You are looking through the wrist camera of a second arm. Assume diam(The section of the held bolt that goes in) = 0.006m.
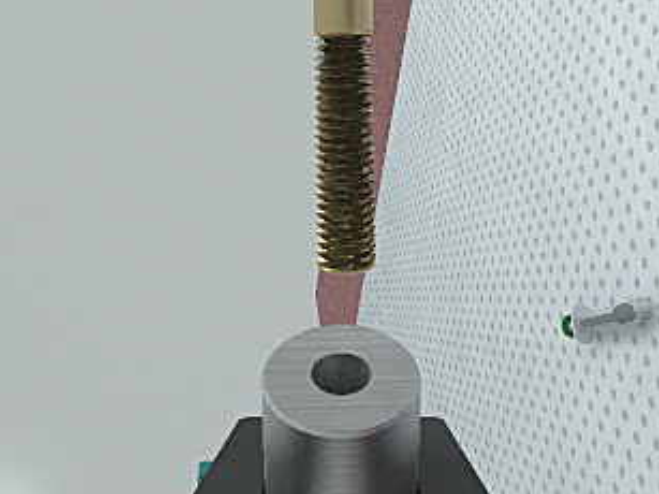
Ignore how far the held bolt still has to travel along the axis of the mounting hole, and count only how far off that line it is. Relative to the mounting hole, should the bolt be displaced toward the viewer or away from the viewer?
Away from the viewer

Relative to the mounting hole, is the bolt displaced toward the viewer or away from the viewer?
Toward the viewer

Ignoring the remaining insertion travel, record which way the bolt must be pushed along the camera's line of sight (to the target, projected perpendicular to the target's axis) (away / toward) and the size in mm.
Away, 4.4 mm

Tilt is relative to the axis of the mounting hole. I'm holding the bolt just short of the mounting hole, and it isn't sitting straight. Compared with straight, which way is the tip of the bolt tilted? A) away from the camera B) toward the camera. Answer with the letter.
B
